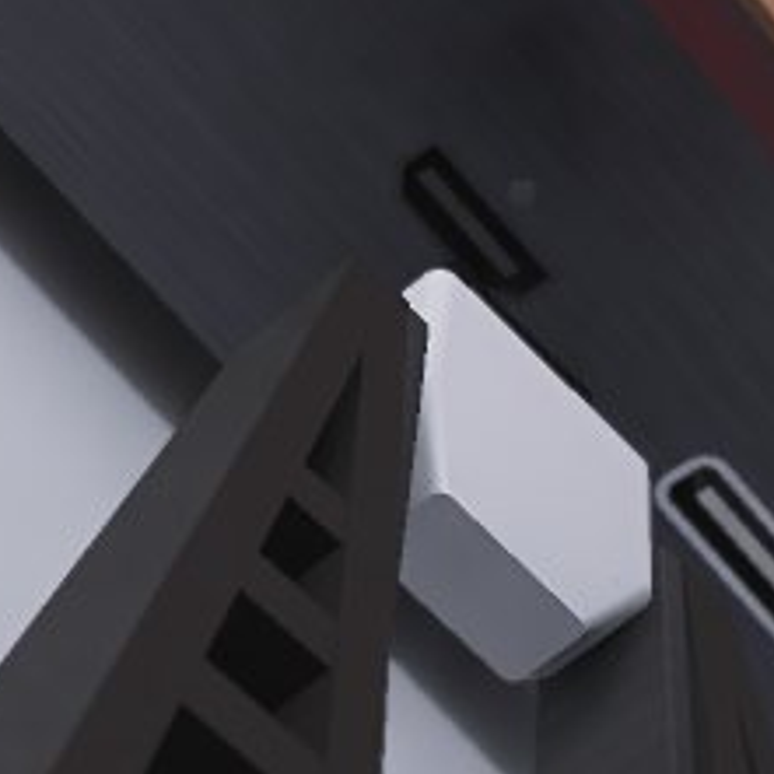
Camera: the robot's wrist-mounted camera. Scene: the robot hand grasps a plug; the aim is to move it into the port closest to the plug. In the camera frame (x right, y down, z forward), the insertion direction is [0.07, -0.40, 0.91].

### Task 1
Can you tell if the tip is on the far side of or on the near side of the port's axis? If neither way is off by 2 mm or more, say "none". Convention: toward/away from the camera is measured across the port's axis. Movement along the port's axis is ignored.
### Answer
near side

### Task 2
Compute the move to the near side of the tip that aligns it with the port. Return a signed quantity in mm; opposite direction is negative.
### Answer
-3

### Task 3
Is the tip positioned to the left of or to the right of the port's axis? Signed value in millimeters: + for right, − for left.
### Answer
+3

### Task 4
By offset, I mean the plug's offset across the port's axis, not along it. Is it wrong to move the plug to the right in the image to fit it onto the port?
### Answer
Yes

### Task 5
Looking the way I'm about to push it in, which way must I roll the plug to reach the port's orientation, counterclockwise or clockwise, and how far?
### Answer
Clockwise, 5°.

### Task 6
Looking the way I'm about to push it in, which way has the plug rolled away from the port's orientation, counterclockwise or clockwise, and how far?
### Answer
Counterclockwise, 5°.
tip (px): (499, 343)
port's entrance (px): (468, 228)
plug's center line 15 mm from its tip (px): (489, 458)
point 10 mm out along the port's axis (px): (462, 291)
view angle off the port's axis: 28 degrees
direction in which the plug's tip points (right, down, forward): [0.09, -0.37, 0.93]
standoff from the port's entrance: 21 mm
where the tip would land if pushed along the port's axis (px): (508, 201)
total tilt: 2 degrees
